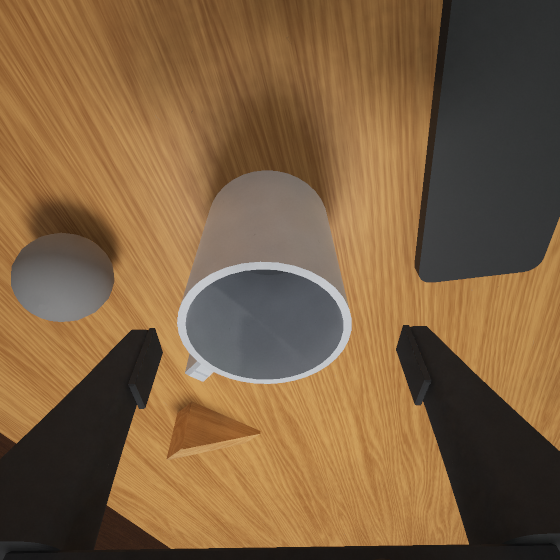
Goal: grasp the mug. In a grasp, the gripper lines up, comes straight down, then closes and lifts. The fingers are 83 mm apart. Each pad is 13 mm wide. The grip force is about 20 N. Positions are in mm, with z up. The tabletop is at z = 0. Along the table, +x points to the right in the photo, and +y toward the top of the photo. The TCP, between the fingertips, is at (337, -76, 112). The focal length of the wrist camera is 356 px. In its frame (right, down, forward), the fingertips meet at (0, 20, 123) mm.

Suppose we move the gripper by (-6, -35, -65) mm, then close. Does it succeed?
Yes.

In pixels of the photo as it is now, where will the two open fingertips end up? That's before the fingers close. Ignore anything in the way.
(191, 294) and (342, 292)
